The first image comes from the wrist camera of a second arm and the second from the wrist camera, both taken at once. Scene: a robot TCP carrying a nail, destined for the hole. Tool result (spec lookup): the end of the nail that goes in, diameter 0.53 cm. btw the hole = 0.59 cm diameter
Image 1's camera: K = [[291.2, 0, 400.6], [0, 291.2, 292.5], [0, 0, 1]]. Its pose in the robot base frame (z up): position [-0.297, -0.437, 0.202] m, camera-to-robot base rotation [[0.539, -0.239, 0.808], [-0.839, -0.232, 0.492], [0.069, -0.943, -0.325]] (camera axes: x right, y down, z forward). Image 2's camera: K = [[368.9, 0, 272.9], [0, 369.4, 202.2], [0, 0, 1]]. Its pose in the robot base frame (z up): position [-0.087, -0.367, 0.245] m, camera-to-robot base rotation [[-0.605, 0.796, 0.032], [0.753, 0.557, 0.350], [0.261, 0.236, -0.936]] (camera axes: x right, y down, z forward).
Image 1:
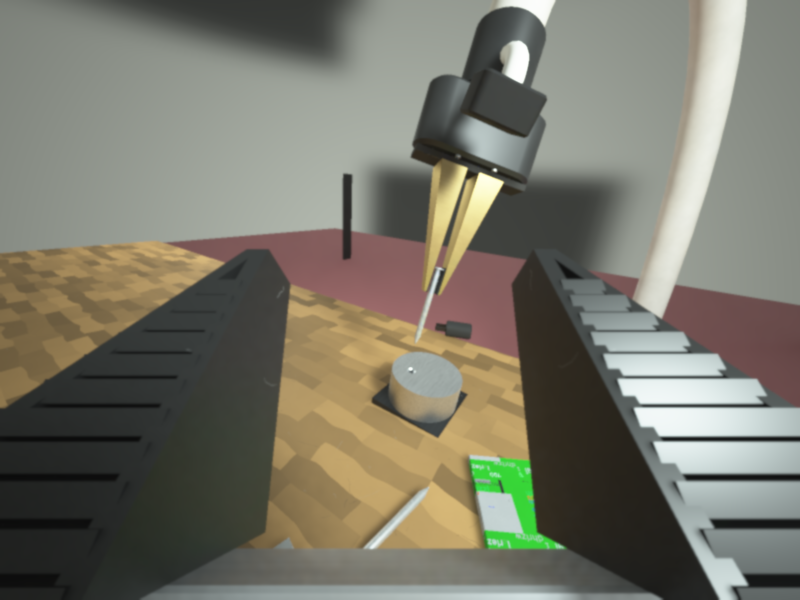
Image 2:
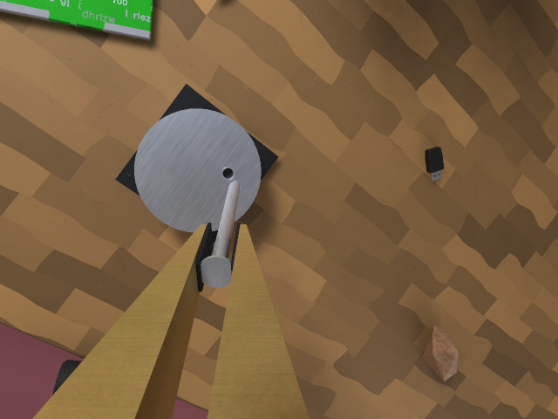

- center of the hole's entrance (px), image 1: (411, 370)
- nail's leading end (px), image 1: (414, 343)
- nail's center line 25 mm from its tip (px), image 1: (422, 318)
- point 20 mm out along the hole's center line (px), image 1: (414, 353)
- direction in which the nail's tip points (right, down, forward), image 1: [-0.29, 0.95, 0.09]
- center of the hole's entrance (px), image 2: (228, 173)
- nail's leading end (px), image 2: (235, 180)
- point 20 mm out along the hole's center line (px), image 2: (230, 177)
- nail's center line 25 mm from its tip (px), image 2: (231, 202)
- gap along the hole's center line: 31 mm
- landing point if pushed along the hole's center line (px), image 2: (230, 173)
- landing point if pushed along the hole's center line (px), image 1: (409, 370)
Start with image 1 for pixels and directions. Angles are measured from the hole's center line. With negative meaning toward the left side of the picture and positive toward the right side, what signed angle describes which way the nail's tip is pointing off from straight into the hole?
-6°
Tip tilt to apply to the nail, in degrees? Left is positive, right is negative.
-6°
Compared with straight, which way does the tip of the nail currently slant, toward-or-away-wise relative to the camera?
Toward the camera
